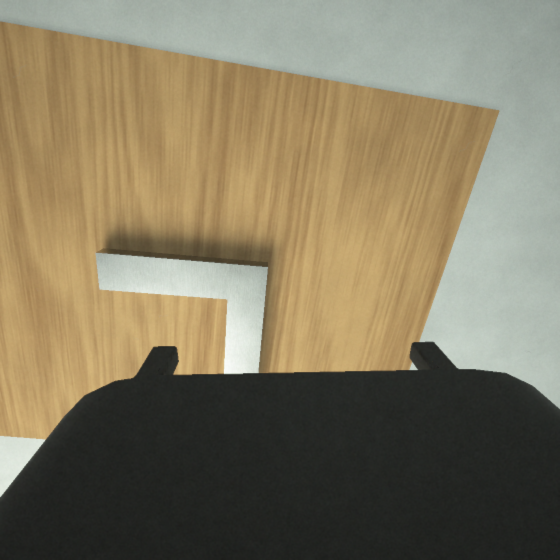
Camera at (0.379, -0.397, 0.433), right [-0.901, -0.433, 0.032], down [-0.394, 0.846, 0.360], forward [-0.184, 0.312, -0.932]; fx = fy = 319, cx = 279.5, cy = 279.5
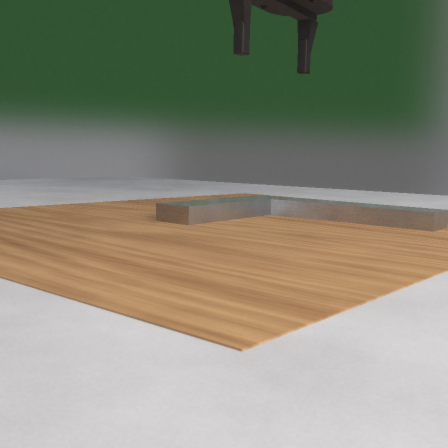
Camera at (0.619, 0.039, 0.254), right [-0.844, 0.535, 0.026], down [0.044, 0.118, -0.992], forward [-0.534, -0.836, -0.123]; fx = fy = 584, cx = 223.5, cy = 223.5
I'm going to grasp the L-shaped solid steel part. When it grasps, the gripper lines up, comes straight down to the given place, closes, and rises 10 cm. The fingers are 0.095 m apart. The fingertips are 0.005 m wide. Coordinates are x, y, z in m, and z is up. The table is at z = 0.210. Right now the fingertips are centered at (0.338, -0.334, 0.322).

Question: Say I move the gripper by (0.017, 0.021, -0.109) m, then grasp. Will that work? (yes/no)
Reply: no

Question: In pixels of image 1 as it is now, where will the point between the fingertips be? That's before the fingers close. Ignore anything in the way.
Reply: (250, 282)

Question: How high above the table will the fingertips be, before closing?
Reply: 0.003 m
